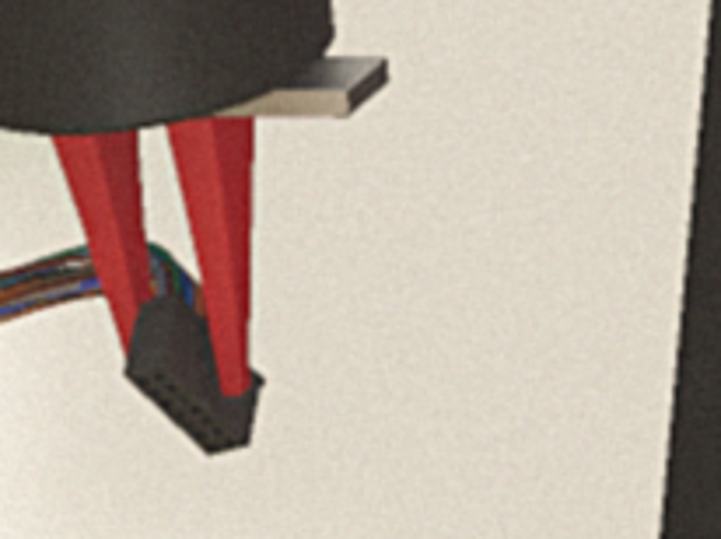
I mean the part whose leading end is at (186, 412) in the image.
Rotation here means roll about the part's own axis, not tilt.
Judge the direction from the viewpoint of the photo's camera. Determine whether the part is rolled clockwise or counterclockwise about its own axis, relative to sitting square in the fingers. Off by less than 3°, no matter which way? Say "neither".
counterclockwise
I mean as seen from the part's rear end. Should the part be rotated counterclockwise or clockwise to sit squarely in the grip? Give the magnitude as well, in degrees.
14° counterclockwise
